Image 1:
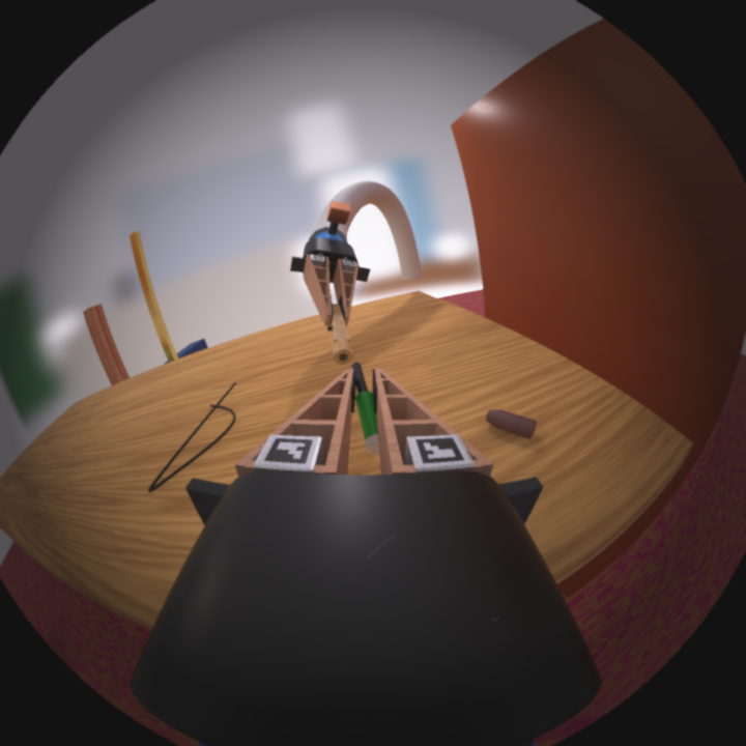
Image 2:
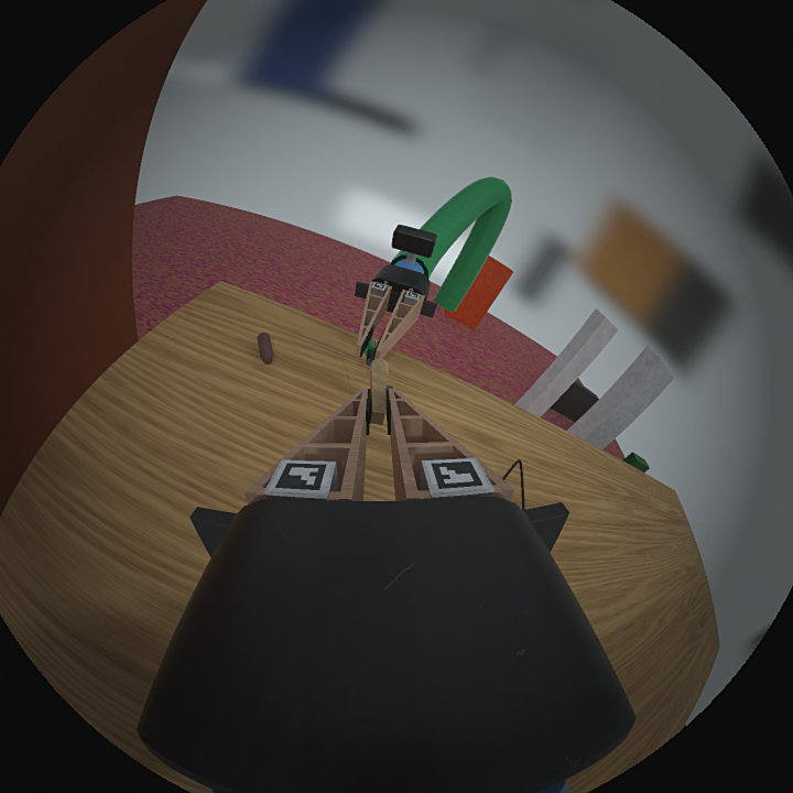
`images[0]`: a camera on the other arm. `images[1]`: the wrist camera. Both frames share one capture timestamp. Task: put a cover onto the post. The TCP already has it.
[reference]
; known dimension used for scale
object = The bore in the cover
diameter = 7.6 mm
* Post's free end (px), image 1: (356, 365)
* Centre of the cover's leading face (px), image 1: (343, 357)
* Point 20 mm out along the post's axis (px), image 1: (352, 350)
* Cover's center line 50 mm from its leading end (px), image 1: (338, 325)
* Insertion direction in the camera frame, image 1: [0.19, 0.64, -0.75]
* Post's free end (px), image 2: (369, 362)
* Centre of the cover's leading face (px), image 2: (379, 366)
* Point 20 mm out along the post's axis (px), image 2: (369, 369)
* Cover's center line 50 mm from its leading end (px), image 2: (378, 390)
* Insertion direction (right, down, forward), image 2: [-0.04, -0.40, 0.92]
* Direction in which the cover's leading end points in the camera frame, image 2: [-0.02, -0.41, 0.91]
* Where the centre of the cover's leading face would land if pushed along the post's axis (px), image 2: (379, 363)
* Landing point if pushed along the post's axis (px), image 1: (345, 365)
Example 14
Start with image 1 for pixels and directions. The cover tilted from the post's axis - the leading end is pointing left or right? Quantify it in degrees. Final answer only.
Left, 1°
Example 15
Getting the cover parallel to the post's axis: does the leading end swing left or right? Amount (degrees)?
Right, 1°
